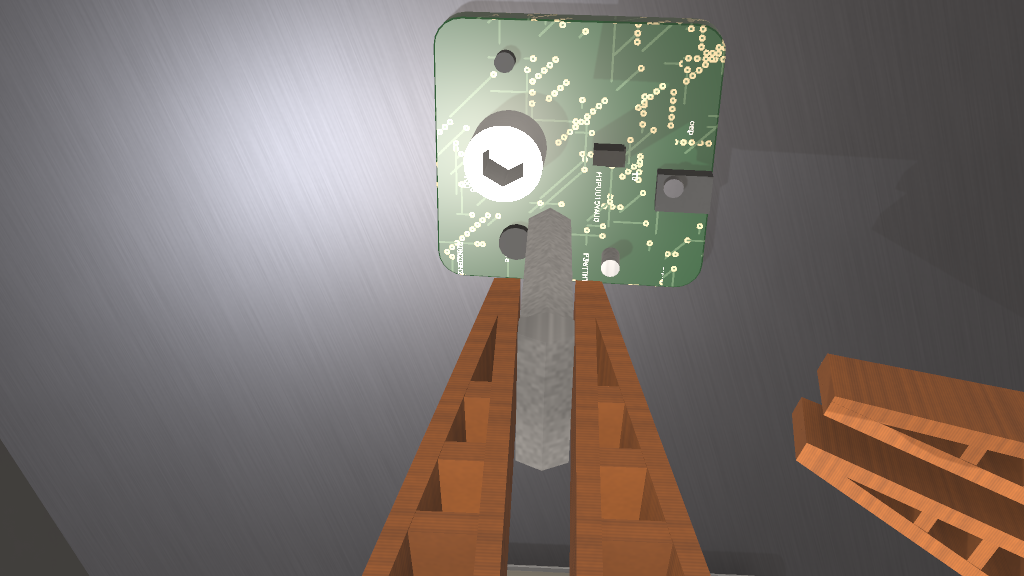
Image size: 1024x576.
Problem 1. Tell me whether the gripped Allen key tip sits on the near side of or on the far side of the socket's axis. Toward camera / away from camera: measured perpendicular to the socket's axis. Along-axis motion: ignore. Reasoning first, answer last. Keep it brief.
Tip at (549, 229), socket at (502, 164)
Gap along the axis ≈ 13.8 mm
Pushed straight in, it lands at (554, 202)
Its miss has a component of 22.8 px to the far side
Scale that way ≈ 4.97 px/mm
Offset = 22.8 / 4.97 = 4.6 mm
Final answer: far side

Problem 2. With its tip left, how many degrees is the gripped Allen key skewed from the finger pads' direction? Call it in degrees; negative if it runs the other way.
0

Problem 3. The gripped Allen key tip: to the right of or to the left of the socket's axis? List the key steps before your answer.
Tip at (549, 229), socket at (502, 164)
Gap along the axis ≈ 13.8 mm
Pushed straight in, it lands at (554, 202)
Its miss has a component of 59.8 px right
Scale that way ≈ 5.25 px/mm
Offset = 59.8 / 5.25 = 11.4 mm
Final answer: right

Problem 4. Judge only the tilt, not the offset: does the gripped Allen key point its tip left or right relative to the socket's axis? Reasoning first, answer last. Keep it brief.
Tip at (549, 229)
30 mm back along its center line: (547, 304)
If it were straight, that would be at (535, 303)
The difference has a component of 11.2 px right
At about 6.68 px/mm, that's 11.2 / 6.68 = 1.7 mm
Its back end leans asin(1.7 / 30) = 3° that way, so its tip points left
Final answer: left

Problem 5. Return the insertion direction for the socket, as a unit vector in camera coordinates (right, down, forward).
[0.11, -0.43, 0.90]

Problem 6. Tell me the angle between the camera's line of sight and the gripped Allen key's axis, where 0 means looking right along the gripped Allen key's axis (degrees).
22

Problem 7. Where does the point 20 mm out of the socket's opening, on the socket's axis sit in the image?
(489, 201)

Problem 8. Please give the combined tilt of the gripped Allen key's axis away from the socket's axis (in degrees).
3
